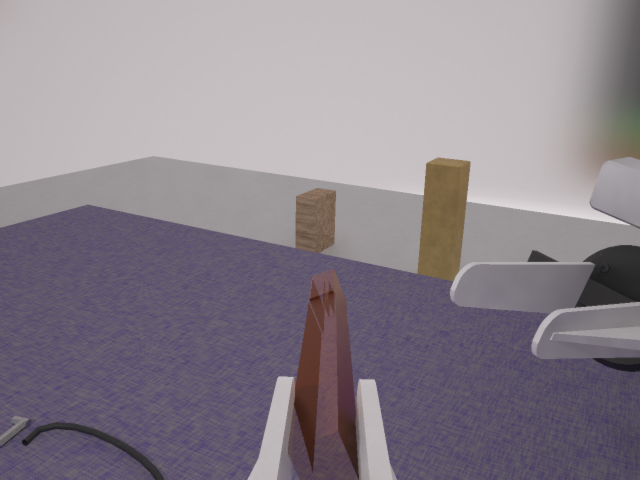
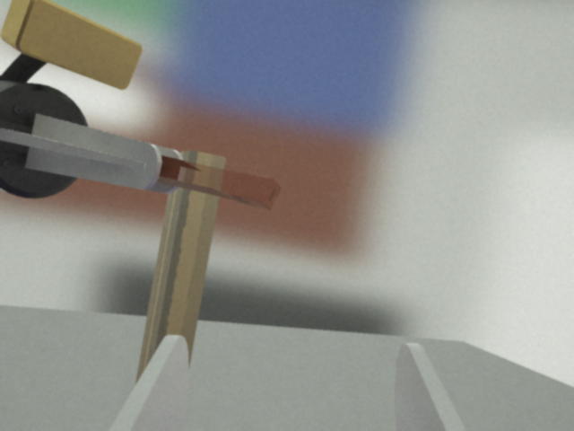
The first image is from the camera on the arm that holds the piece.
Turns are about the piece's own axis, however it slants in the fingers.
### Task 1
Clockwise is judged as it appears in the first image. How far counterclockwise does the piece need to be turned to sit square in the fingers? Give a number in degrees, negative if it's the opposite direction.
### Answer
-22.2
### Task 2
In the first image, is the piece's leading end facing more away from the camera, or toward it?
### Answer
Away
